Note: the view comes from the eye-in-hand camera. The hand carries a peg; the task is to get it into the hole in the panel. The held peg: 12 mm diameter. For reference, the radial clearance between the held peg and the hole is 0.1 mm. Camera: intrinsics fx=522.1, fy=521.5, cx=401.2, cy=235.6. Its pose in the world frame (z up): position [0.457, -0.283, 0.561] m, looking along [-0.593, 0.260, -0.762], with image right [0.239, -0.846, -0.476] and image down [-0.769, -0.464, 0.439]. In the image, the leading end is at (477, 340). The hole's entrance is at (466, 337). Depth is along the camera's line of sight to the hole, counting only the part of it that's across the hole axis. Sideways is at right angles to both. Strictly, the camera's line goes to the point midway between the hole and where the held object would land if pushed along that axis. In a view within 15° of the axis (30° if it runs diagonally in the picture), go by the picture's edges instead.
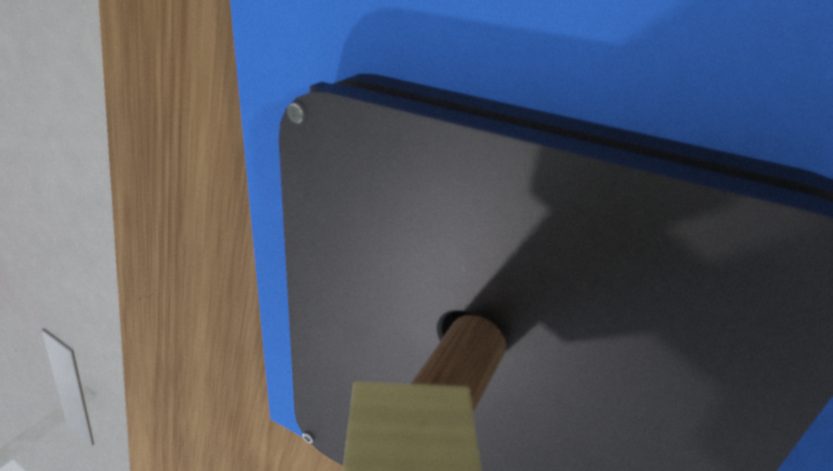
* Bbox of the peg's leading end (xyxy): [450, 315, 506, 364]
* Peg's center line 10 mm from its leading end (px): (458, 370)
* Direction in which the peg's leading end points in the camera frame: [0.47, -0.43, 0.77]
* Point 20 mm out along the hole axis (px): (424, 401)
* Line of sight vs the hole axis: 44 degrees
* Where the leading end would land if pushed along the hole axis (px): (480, 335)

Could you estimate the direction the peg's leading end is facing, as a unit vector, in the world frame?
[-0.01, 0.00, -1.00]

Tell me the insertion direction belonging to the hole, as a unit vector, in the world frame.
[0.00, 0.00, -1.00]

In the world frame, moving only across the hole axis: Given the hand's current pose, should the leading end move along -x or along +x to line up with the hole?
-x

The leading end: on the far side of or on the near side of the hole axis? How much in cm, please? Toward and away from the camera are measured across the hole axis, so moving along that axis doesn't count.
0.29 cm to the near side

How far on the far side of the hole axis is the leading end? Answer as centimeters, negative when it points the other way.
-0.29
